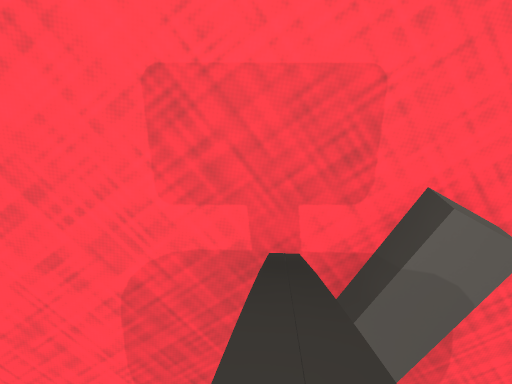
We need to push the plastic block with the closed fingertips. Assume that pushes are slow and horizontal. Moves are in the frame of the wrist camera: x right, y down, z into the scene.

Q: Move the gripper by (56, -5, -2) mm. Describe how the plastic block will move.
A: It slides, and turns clockwise by about 35° (seen from above).
